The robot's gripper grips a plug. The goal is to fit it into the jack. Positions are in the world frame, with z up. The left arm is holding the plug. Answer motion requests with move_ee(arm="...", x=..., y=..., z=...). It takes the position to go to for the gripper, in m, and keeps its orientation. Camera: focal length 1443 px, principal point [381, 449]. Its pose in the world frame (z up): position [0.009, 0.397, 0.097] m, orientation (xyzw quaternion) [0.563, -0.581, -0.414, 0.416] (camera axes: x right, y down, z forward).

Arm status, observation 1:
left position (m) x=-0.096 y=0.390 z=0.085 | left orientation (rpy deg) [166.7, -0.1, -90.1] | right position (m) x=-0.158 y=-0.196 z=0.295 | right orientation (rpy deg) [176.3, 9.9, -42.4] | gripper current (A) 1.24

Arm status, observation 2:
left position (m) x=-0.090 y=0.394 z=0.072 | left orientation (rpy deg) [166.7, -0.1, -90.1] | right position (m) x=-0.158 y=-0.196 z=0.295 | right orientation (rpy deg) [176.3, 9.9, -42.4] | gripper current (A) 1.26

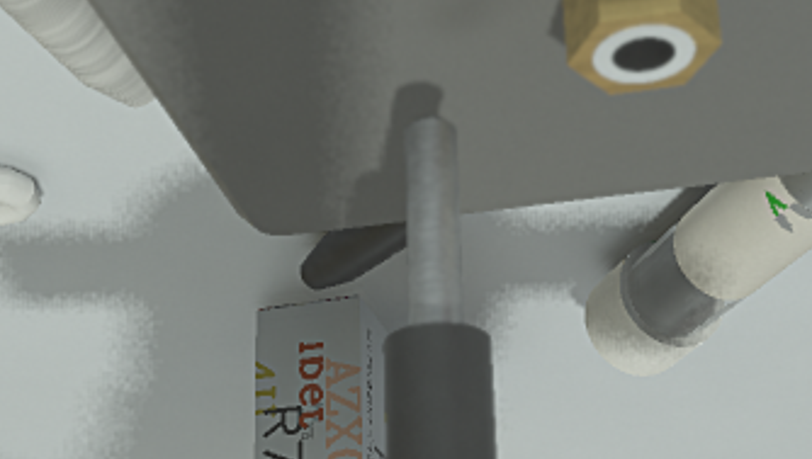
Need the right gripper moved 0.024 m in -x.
move_ee(arm="right", x=-0.182, y=-0.196, z=0.295)
